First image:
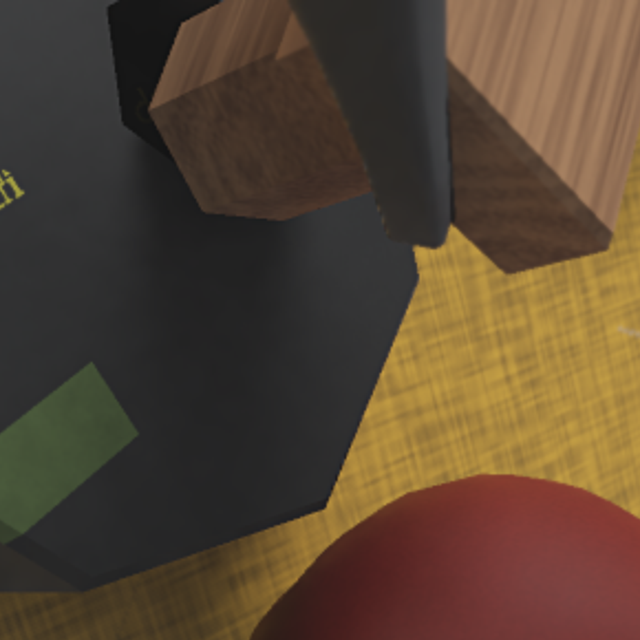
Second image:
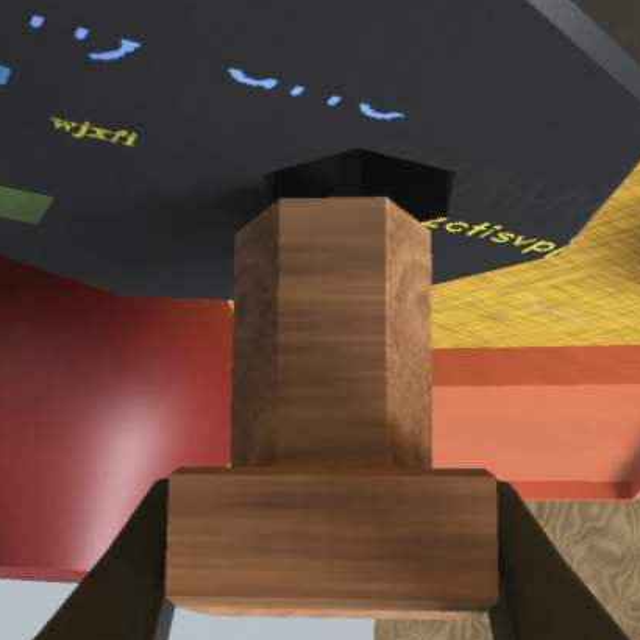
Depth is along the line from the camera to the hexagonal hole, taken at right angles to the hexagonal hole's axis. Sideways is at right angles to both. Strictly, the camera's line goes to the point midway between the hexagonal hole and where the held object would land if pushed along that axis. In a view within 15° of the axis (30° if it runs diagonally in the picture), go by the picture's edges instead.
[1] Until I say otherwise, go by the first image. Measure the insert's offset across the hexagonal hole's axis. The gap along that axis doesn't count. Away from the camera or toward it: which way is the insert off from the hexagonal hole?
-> away
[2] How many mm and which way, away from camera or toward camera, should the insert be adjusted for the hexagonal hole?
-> 0.8 mm toward the camera.
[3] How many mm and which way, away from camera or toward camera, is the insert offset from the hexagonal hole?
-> 0.8 mm away from the camera.
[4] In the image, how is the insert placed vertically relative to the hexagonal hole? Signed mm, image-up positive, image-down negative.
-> -6.2 mm
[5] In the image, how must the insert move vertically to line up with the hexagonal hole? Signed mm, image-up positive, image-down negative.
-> +6.2 mm
